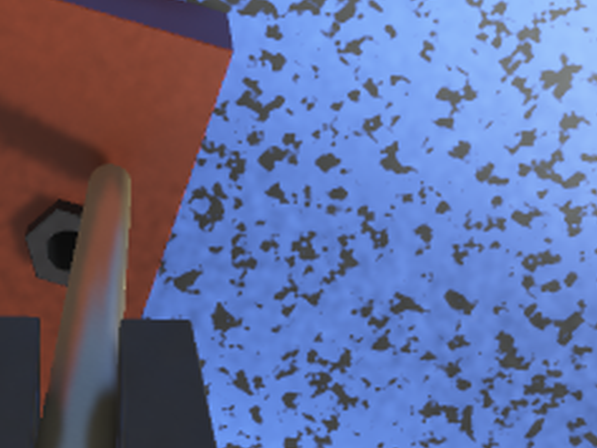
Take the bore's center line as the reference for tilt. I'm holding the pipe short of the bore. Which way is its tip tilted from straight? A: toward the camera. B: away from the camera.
B
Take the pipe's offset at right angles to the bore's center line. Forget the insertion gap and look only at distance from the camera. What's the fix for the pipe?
Move it away from the camera.
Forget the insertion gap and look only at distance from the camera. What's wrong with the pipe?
Too close to the camera.
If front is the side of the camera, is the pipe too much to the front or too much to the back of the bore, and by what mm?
Too much to the front, 15 mm.
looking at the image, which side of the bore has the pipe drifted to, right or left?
right
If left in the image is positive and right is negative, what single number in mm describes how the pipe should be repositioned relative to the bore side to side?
+6 mm
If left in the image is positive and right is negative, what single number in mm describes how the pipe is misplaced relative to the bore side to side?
-6 mm
